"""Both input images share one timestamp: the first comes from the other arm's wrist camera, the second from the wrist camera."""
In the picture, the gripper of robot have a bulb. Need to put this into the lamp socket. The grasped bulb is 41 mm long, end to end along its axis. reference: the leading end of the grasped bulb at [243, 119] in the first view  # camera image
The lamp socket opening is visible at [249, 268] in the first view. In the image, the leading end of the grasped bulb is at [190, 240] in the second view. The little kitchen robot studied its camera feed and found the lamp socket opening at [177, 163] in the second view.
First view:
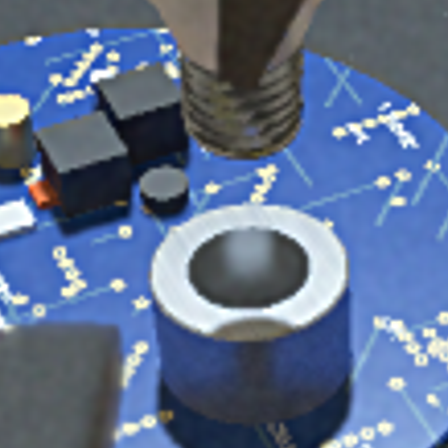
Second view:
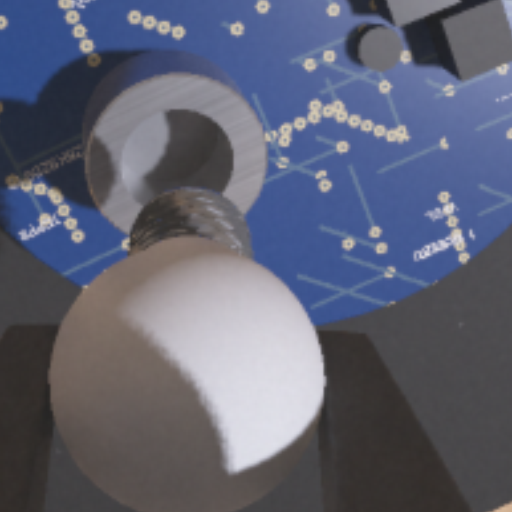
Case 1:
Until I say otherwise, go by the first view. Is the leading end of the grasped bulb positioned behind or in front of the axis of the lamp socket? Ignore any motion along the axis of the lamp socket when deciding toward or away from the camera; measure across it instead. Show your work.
The first view: leading end at [243, 119], lamp socket at [249, 268]
The second view: leading end at [190, 240], lamp socket at [177, 163]
Let g be the gap along the axis, d the offset away from the first view's camera, and s the offset to the right in the first view
s ≈ 0.9 mm
In the first view it looks 16.8 mm out along the axis: 0.74 g + 0.67 d = 16.8
In the second view it looks -1.6 mm across the axis (right is positive): 0.97 d - 0.25 s = -1.6
Solving: g = 24.0 mm, d = -1.4 mm
So: in front
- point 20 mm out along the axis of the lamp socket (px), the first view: [238, 140]
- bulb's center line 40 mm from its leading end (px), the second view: [185, 454]
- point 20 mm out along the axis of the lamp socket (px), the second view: [197, 218]
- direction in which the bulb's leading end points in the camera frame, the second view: [0.00, -0.55, 0.84]
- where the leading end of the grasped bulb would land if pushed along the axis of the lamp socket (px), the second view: [167, 170]
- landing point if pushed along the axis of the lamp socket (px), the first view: [256, 275]
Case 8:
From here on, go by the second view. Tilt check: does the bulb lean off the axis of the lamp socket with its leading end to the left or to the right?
right
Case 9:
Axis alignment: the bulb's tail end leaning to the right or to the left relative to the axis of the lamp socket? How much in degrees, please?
left, 8 degrees
